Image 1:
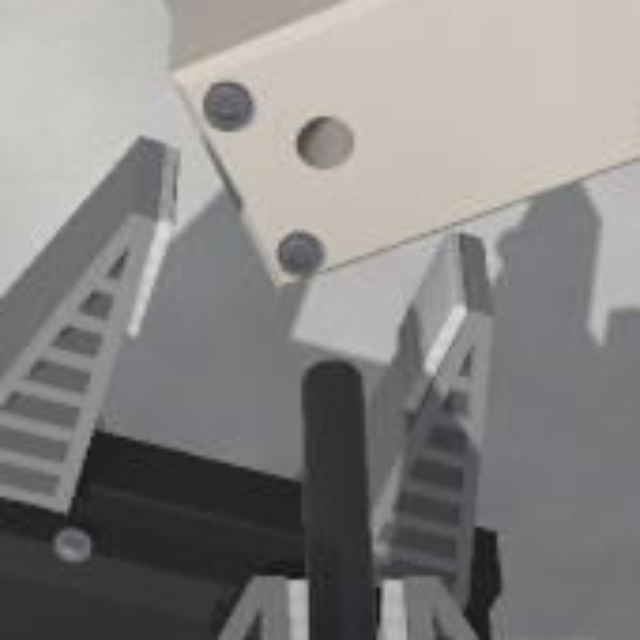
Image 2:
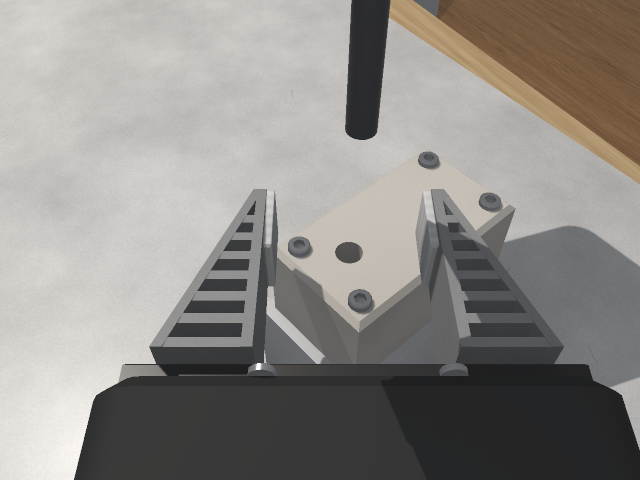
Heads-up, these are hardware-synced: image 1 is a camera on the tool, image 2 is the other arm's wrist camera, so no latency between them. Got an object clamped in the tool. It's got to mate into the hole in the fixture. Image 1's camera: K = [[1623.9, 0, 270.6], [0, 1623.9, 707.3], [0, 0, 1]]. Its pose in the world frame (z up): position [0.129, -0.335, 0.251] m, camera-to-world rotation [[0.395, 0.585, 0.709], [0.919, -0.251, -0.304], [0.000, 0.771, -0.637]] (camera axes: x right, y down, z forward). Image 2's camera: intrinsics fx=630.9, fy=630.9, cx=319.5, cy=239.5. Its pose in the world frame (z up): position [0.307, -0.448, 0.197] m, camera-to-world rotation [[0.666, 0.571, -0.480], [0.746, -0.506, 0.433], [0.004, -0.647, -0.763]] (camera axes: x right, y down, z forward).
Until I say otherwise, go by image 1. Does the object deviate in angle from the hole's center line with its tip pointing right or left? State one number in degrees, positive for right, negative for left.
0
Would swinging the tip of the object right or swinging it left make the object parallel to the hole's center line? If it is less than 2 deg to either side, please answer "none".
none
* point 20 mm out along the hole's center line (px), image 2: (352, 199)
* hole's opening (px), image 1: (325, 143)
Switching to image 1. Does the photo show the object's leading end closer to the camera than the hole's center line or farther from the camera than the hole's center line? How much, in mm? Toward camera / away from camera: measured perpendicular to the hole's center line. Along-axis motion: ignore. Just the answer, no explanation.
farther, 2.5 mm
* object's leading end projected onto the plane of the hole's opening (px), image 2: (352, 259)
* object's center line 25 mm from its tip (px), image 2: (369, 20)
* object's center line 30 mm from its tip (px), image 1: (339, 585)
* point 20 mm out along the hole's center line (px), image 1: (328, 237)
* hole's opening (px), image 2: (349, 252)
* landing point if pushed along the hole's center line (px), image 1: (324, 161)
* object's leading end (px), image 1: (332, 384)
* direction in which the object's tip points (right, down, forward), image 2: [-0.01, 0.64, 0.77]
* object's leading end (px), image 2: (361, 129)
